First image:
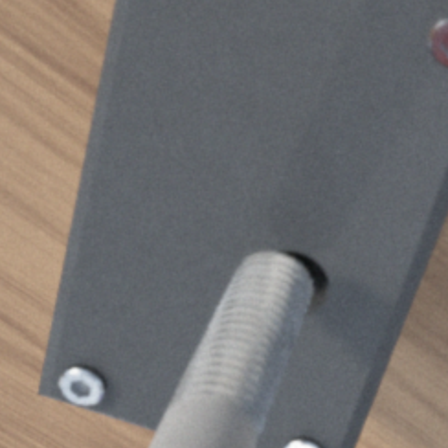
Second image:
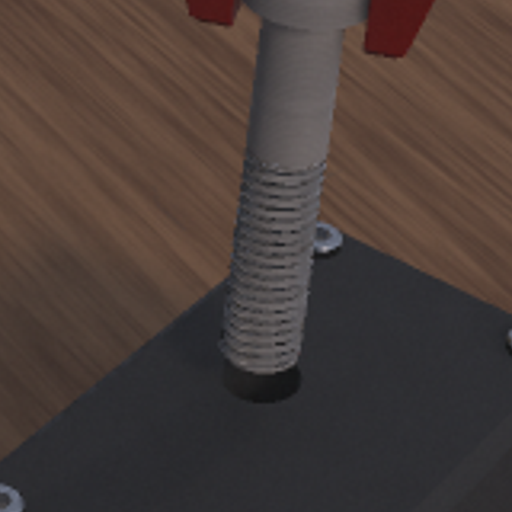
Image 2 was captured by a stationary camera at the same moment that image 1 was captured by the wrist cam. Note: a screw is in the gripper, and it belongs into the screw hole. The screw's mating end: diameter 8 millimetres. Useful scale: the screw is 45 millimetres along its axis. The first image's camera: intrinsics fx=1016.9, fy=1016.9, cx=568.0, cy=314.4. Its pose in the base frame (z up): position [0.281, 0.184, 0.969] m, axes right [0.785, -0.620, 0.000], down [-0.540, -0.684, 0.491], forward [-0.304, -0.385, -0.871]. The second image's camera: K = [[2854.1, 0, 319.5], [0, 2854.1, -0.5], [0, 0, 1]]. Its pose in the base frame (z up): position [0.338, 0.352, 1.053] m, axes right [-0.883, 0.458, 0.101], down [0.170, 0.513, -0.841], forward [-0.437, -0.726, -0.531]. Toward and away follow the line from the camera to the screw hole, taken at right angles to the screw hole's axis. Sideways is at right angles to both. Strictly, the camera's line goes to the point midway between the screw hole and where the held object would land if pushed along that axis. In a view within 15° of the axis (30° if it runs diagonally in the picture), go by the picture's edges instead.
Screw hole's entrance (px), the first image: [292, 284]
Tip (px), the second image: [259, 352]

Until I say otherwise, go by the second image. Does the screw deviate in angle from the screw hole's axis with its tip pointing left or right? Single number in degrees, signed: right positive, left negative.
-1

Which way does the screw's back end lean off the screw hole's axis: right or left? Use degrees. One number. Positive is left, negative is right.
-1
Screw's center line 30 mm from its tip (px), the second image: [295, 84]
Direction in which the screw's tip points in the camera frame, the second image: [-0.12, 0.89, 0.45]
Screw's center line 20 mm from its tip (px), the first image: [220, 408]

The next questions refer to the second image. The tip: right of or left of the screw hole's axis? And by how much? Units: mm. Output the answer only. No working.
0 mm
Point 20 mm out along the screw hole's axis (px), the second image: [279, 215]
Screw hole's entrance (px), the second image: [260, 376]
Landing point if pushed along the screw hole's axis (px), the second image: [254, 395]
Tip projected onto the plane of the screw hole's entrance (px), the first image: [288, 258]
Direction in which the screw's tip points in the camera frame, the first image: [0.00, -0.57, 0.82]
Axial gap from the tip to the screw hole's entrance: 6 mm
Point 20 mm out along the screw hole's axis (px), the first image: [240, 384]

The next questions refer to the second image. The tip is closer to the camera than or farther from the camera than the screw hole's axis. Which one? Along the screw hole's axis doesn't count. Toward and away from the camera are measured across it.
Closer
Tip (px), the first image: [275, 282]

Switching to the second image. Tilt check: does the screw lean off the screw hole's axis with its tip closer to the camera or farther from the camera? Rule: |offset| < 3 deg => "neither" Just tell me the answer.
Closer

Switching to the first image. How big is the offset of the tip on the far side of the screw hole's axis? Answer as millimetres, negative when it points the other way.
-3

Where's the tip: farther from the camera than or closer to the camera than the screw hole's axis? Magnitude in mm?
Closer, 3 mm
